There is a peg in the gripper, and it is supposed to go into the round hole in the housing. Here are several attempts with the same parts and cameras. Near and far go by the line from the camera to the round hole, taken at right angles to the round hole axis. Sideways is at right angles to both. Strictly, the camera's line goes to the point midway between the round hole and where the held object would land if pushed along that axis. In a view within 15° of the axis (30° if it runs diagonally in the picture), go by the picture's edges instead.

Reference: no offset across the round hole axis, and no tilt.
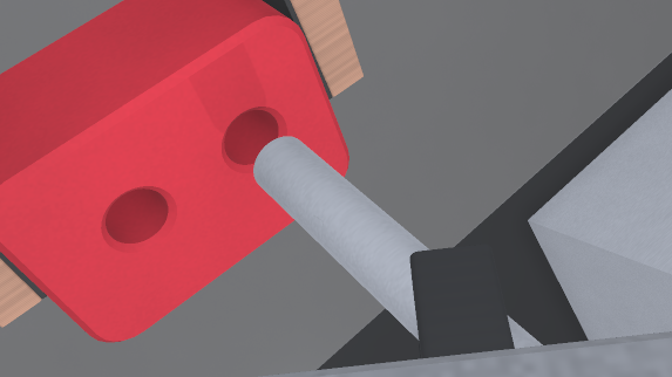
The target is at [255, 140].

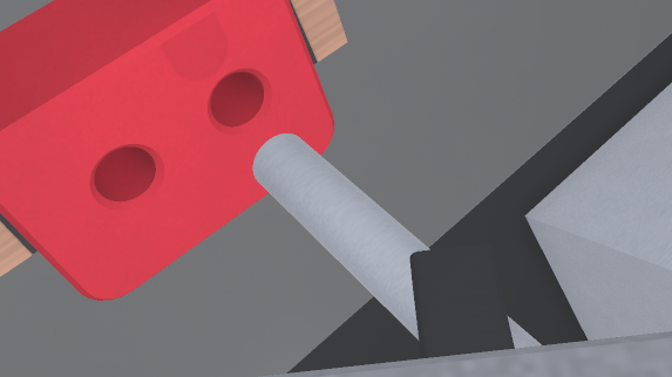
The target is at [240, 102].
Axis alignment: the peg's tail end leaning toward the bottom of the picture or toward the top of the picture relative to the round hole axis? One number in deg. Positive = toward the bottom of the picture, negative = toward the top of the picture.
0

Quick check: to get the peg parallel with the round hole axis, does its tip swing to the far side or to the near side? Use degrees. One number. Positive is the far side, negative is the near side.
1
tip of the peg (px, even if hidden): [276, 157]
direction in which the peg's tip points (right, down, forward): [-0.60, -0.53, 0.59]
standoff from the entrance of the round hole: 14.9 mm

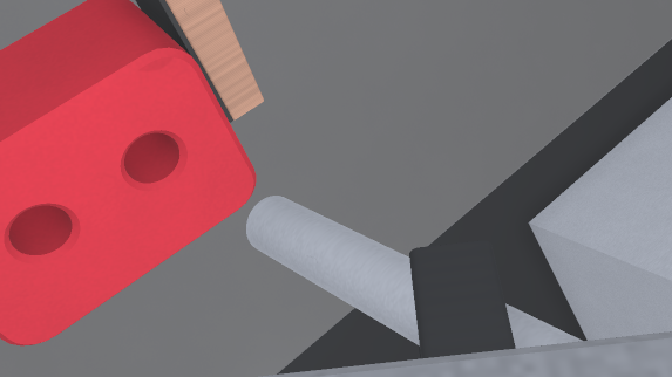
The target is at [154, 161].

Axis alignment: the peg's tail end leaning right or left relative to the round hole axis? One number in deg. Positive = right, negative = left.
11

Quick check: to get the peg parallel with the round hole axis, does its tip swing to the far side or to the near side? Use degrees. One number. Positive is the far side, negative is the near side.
-10

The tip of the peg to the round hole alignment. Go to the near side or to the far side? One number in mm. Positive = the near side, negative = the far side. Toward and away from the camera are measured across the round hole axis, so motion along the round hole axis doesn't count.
5.6
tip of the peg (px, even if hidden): [268, 221]
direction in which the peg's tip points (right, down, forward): [-0.66, -0.30, 0.69]
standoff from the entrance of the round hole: 25.1 mm

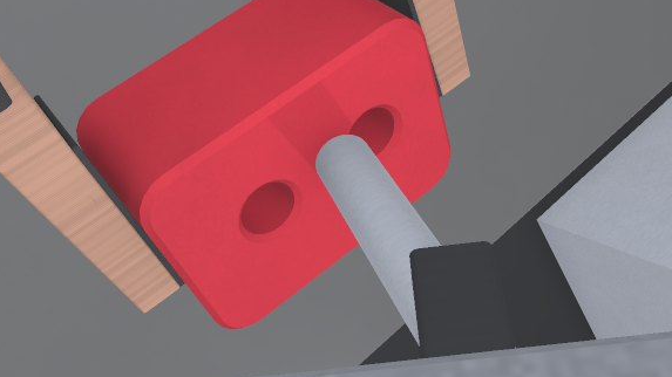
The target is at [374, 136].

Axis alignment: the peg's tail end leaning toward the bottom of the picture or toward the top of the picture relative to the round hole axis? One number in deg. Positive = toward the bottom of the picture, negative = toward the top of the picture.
10

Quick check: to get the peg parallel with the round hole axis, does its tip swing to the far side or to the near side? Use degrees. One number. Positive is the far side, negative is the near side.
-13

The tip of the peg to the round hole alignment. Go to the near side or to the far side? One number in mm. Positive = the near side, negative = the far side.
-4.9
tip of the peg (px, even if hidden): [341, 157]
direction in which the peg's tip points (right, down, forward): [-0.37, -0.56, 0.74]
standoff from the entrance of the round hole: 1.2 mm
